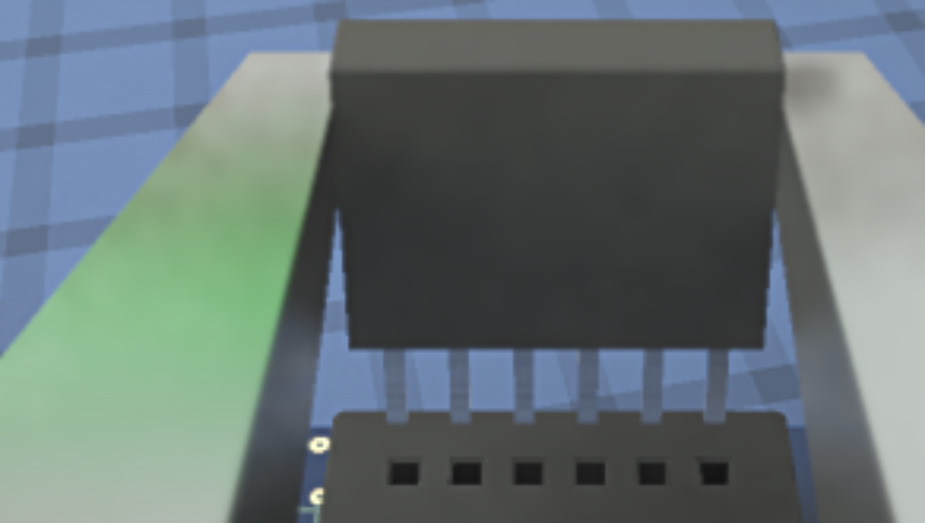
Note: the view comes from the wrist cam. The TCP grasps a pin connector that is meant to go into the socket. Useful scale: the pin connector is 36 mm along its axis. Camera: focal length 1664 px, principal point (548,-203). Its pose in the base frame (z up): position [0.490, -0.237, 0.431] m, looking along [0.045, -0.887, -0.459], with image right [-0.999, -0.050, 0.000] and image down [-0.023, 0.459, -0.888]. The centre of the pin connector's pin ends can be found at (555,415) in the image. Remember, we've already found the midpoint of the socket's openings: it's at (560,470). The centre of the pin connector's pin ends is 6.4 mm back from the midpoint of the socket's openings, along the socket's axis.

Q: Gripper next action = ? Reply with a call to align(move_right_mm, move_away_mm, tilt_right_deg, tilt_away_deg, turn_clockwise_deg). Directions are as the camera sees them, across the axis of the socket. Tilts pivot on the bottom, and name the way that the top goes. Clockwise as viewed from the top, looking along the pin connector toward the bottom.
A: align(0.4, 0.0, 0, 0, 0)
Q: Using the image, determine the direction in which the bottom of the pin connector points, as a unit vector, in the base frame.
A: [0.00, 0.00, -1.00]
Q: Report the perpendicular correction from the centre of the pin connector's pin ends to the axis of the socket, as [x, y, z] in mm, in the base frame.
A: [-0.4, 0.0, 0.0]
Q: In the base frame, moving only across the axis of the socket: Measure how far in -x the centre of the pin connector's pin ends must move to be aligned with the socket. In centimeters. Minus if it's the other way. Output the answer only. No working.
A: 0.04
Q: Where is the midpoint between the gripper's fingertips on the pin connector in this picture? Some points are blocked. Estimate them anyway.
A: (556,79)
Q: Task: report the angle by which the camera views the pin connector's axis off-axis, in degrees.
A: 42.3 degrees
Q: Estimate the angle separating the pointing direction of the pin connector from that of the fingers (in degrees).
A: 90.0 degrees
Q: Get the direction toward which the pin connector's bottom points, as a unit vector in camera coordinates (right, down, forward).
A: [0.00, 0.89, 0.46]
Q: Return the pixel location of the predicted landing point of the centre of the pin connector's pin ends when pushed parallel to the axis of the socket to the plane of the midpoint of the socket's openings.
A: (555,470)
